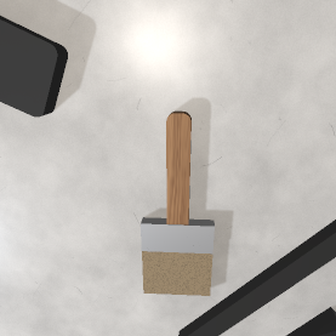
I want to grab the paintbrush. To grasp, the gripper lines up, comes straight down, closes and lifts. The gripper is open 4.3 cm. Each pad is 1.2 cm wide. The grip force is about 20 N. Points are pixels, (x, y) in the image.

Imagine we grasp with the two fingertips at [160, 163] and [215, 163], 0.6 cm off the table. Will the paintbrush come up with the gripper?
Yes
